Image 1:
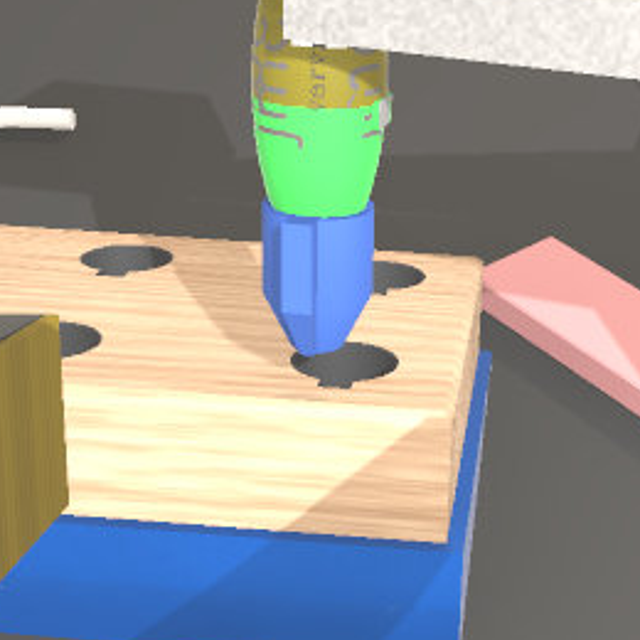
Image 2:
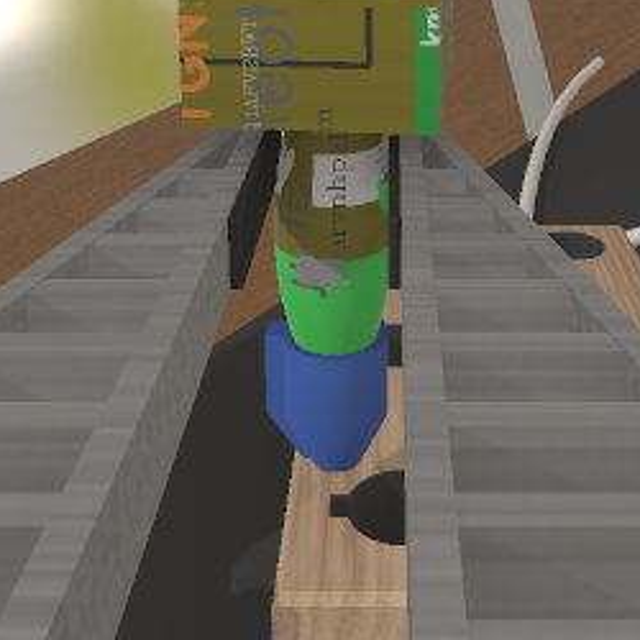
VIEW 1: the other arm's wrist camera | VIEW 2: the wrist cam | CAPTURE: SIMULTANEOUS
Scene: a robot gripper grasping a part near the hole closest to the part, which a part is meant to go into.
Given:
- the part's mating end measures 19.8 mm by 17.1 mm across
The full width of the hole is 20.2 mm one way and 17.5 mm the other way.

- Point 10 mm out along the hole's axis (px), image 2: [400, 450]
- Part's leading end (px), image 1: [316, 343]
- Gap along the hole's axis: 6.9 mm
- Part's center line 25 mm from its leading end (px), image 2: [335, 317]
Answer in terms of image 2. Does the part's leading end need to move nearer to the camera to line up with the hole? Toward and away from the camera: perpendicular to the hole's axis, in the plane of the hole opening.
Yes
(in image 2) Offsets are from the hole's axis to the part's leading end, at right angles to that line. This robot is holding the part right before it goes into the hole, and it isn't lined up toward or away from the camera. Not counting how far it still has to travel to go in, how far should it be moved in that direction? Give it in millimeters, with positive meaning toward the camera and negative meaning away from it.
+3.2 mm
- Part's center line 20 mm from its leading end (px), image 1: [318, 221]
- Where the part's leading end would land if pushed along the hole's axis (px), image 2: [337, 493]
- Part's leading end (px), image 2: [337, 456]
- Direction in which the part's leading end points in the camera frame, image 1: [-0.05, 0.93, 0.35]
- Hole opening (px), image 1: [344, 360]
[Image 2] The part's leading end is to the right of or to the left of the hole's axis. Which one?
Left
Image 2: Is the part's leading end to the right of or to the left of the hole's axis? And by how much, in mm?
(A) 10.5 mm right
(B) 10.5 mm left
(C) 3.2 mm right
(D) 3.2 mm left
B
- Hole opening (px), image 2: [400, 505]
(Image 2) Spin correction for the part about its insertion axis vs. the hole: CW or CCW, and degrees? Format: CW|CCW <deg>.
CCW 6.5
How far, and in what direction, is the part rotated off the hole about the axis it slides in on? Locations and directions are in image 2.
6.5 degrees clockwise
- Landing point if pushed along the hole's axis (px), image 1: [316, 383]
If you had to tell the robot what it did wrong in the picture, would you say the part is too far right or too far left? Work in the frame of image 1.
I'd say it's too far left.
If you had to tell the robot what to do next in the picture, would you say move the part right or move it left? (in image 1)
I'd say move it right.
